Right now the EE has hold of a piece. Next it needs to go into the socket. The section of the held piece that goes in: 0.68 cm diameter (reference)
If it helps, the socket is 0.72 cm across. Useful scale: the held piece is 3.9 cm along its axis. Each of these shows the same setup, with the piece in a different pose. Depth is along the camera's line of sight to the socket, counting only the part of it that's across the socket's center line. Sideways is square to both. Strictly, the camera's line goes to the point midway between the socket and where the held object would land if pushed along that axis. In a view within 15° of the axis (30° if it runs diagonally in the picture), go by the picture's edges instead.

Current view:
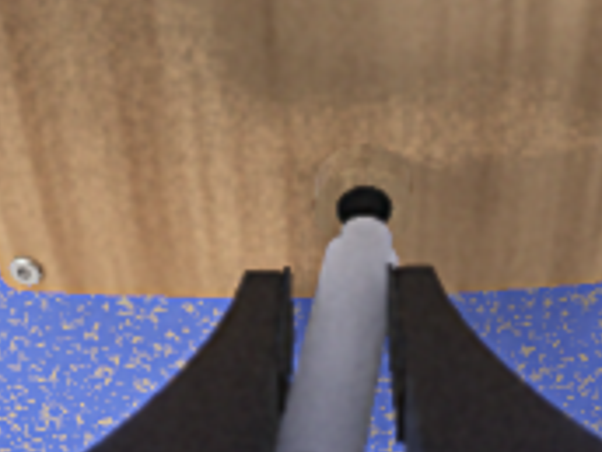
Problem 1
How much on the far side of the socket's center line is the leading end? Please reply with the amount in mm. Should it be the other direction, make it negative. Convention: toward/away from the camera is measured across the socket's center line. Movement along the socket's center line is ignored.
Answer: 1.8
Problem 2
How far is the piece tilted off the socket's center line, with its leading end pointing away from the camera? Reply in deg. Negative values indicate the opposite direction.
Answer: -1
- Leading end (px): (366, 236)
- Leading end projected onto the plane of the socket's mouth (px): (364, 220)
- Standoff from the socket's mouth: 3.7 mm

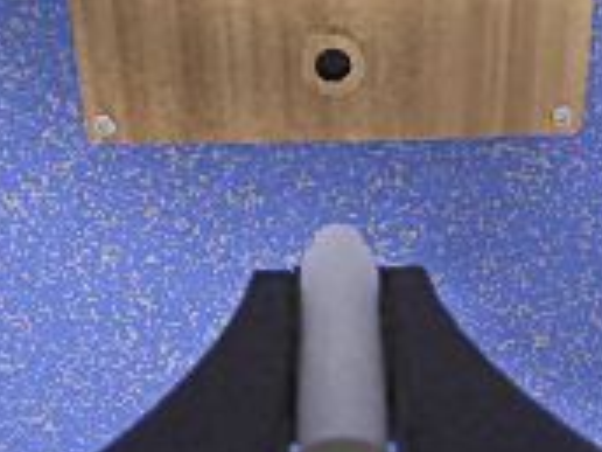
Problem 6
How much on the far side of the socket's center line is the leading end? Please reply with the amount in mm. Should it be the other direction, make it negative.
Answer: 0.0
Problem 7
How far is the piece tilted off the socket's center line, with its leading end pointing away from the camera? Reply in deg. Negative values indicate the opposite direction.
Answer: 0
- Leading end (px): (338, 244)
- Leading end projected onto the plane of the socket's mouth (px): (333, 65)
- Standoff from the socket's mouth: 68.2 mm

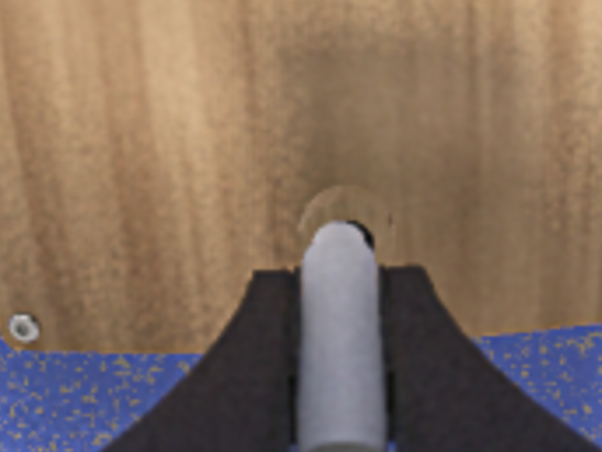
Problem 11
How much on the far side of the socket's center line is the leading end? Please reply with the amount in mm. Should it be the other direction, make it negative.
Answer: -2.4
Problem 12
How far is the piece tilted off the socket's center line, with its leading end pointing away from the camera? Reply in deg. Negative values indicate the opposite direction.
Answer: -9
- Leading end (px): (338, 243)
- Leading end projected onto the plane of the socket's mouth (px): (338, 230)
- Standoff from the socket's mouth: 4.2 mm

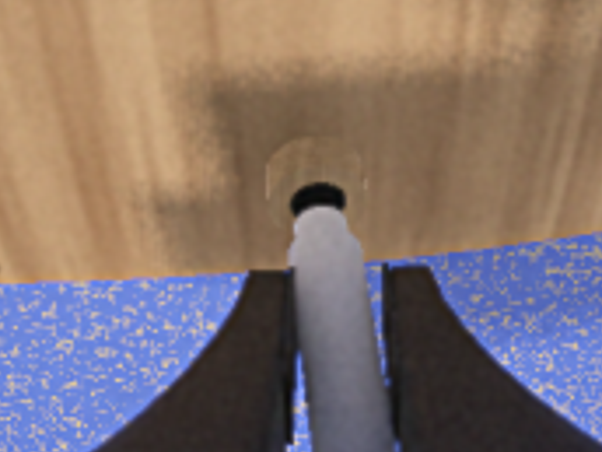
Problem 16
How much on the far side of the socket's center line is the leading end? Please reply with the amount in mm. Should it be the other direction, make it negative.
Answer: 0.1
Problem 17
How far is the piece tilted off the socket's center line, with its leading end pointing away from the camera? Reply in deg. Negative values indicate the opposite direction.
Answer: 0
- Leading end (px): (320, 224)
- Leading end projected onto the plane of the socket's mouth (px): (317, 203)
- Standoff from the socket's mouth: 3.7 mm

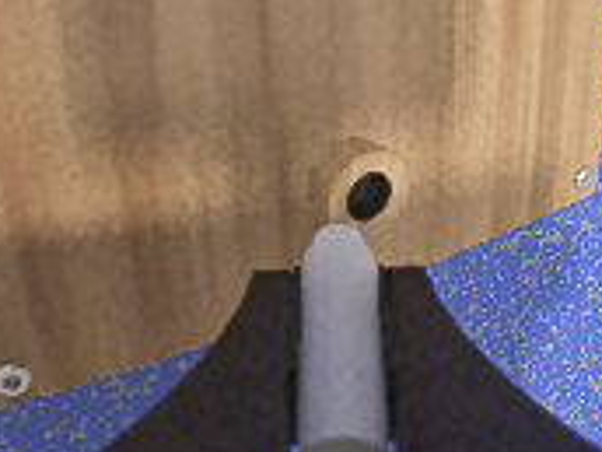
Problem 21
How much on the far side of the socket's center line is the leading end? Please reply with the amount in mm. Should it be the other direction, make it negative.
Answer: -3.1
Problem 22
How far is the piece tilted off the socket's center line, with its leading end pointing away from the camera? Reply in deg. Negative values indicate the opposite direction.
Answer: 21
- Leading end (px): (338, 244)
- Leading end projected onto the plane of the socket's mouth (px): (321, 230)
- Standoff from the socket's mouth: 4.2 mm

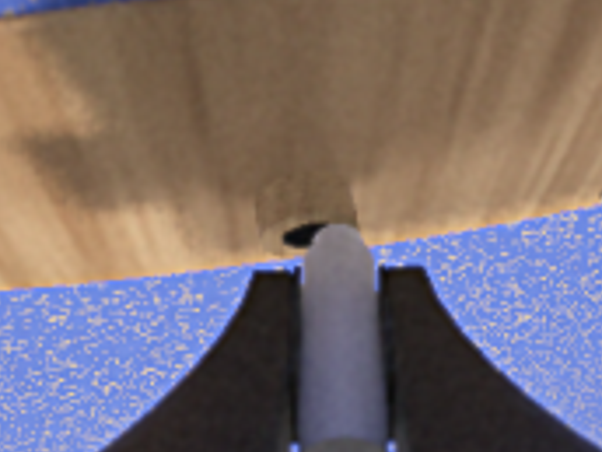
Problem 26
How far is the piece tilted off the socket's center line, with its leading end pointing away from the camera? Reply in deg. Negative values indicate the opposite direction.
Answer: 33
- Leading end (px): (338, 244)
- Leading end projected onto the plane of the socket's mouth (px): (335, 231)
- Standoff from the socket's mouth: 1.9 mm

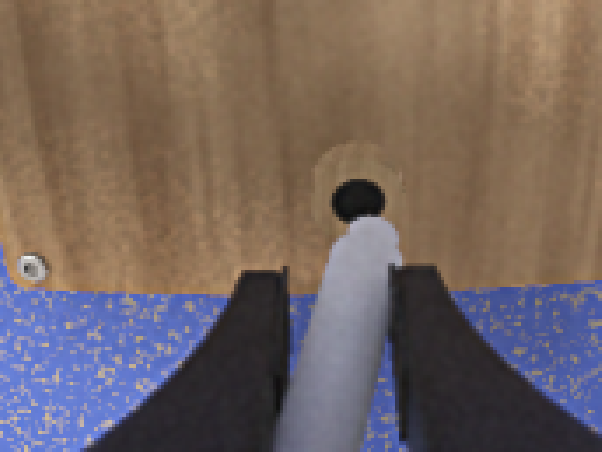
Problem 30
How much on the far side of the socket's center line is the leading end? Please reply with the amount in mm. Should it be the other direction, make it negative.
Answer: 0.2
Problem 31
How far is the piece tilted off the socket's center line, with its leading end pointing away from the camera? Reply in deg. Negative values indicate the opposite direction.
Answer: -5
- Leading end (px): (372, 236)
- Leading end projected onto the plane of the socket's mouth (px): (369, 203)
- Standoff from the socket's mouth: 8.7 mm

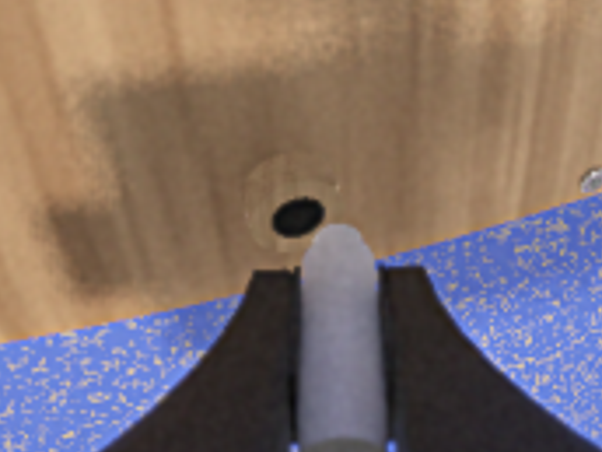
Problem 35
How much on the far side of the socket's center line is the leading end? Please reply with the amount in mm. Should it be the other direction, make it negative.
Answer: 1.5
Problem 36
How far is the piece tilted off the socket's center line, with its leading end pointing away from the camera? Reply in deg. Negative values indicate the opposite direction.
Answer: 18
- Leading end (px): (338, 244)
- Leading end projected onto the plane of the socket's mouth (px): (325, 215)
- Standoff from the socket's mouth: 5.7 mm
